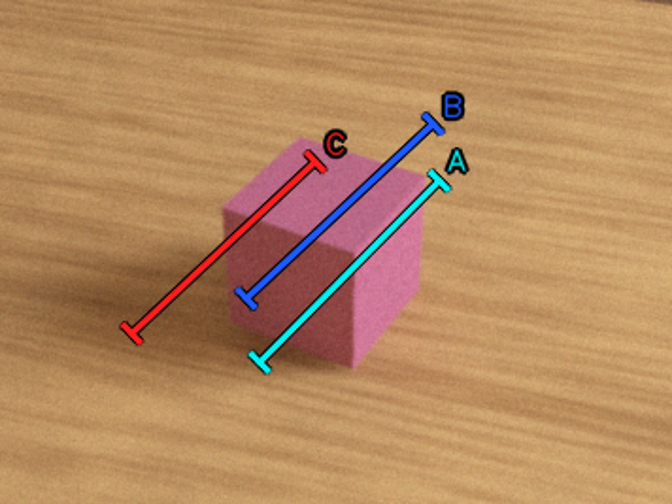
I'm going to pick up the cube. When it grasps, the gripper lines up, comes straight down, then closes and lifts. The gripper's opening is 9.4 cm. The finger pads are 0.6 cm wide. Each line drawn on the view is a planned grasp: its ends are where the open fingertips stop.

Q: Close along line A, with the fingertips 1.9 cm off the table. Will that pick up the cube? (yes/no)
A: yes
